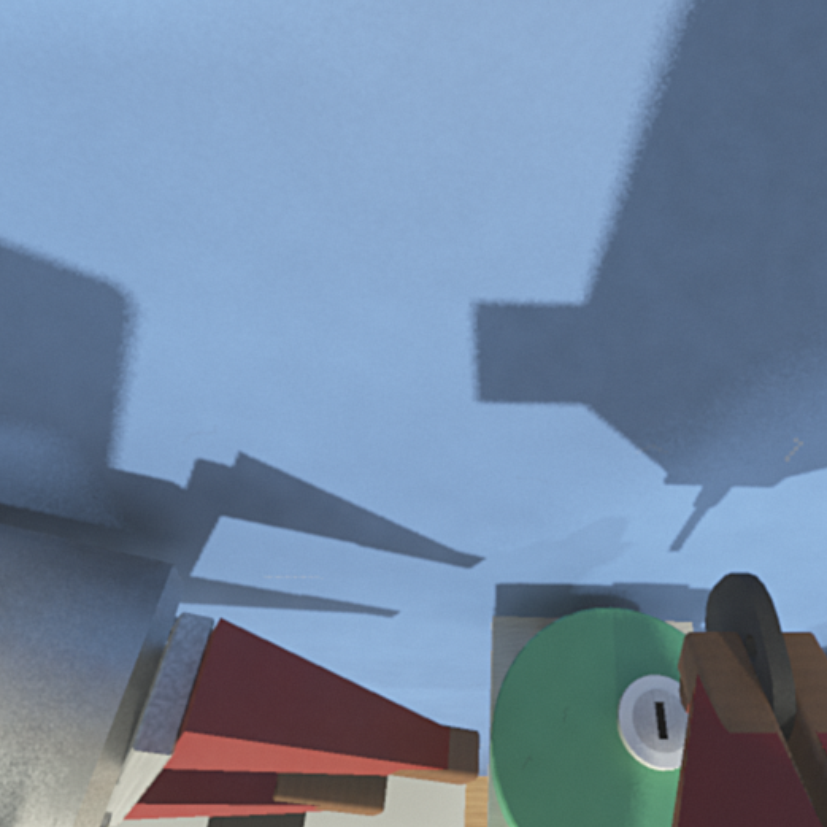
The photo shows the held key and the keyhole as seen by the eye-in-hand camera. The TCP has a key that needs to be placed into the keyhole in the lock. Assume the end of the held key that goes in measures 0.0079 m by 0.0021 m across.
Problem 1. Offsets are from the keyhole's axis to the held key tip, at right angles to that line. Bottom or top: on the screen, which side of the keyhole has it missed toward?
top
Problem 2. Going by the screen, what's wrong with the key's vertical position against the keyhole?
It's high
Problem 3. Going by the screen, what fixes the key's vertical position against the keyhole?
Bring it lower
